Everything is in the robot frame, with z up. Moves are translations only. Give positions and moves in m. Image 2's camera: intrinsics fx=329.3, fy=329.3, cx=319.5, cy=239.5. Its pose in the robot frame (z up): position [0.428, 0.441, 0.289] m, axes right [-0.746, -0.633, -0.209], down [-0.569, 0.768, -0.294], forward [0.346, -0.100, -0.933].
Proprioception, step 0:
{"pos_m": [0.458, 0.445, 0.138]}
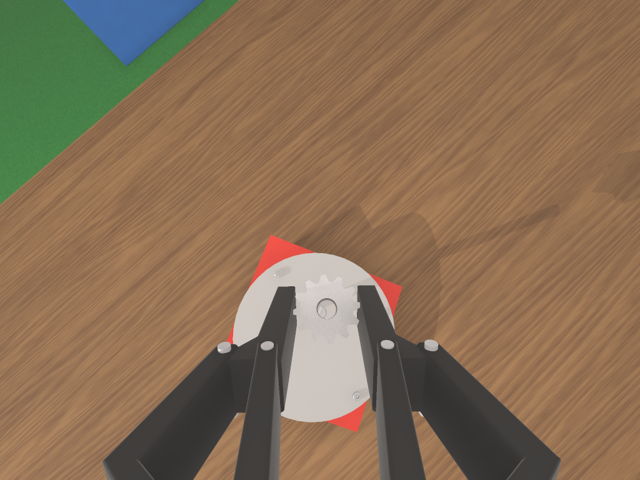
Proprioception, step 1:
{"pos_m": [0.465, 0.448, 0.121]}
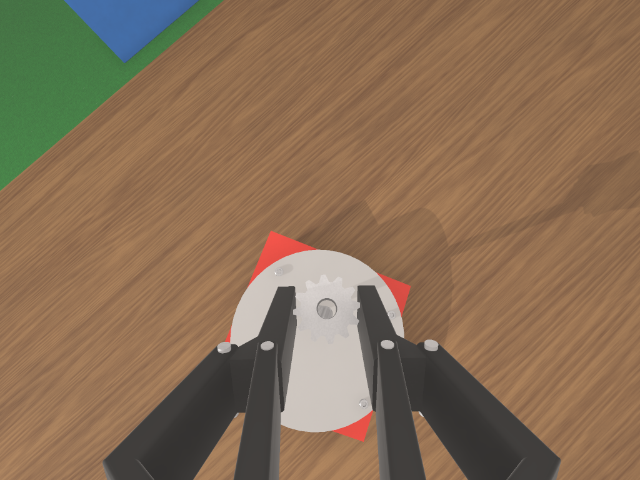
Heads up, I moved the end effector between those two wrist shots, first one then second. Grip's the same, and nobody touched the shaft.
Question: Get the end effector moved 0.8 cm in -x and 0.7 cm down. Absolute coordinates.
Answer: [0.457, 0.448, 0.114]
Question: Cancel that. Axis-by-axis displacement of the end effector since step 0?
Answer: [0.007, 0.003, -0.017]
